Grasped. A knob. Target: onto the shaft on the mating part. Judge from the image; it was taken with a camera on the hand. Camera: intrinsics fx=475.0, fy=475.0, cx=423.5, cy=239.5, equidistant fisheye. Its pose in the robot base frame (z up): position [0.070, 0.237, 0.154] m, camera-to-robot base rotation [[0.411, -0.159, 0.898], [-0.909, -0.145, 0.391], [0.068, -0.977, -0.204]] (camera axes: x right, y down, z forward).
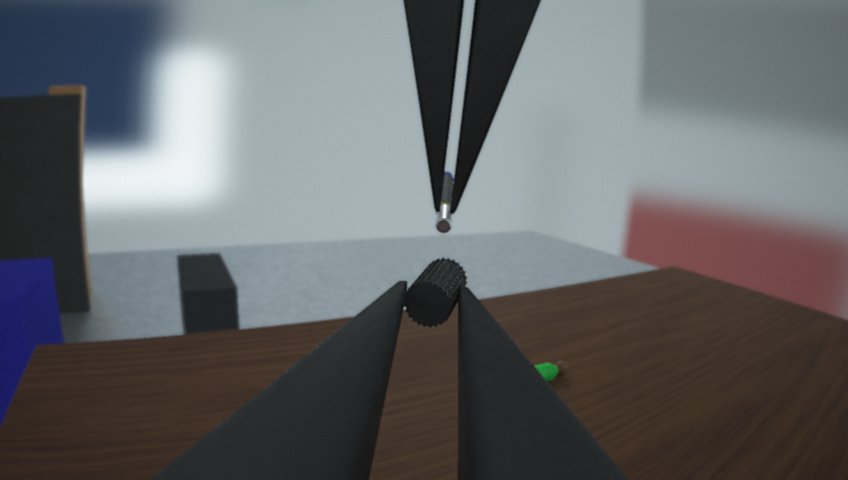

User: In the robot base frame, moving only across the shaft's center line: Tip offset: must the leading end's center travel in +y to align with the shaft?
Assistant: Yes
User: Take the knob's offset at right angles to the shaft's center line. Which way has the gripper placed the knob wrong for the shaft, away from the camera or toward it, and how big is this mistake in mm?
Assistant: Away from the camera, 3.4 mm.
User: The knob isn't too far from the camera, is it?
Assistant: Yes, it is.
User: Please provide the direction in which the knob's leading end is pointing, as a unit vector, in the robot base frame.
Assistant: [0.99, 0.15, 0.09]
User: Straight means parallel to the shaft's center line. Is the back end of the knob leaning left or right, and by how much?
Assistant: Left, 13°
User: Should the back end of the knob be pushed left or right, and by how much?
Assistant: Right, 13°
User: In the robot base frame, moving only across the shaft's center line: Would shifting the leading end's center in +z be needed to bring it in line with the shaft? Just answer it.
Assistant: Yes
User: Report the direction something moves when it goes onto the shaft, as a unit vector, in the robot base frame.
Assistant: [0.93, 0.36, 0.10]
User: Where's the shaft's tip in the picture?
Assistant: [443, 226]
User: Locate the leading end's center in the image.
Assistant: [445, 278]
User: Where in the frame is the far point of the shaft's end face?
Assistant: [443, 232]
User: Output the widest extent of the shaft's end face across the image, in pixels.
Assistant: 13
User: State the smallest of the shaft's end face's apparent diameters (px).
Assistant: 12
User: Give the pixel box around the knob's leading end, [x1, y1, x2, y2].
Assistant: [426, 258, 465, 296]
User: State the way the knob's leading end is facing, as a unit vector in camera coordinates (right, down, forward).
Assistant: [0.28, -0.26, 0.92]
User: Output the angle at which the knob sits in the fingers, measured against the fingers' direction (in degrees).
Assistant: 13
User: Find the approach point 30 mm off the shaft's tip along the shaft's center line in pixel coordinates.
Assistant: [442, 248]
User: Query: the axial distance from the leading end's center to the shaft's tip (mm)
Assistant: 50.2
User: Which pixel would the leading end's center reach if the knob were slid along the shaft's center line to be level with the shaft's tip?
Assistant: [447, 234]
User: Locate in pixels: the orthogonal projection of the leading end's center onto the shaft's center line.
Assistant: [441, 268]
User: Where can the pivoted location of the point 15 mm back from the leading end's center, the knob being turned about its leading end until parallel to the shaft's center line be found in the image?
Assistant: [445, 296]
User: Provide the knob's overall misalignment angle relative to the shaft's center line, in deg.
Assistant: 13
